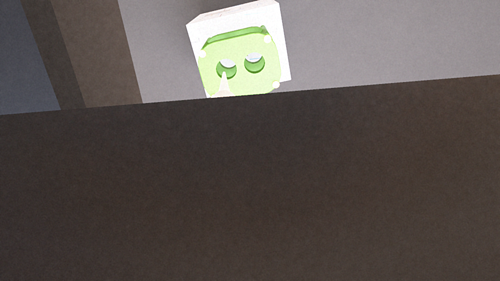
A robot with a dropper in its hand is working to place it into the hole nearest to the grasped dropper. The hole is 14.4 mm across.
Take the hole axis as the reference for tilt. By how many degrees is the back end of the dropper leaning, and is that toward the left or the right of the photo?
3°, toward the right.
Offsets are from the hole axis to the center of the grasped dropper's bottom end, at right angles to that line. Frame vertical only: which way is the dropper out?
Toward the top
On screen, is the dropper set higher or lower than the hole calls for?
higher
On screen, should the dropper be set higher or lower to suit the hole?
lower
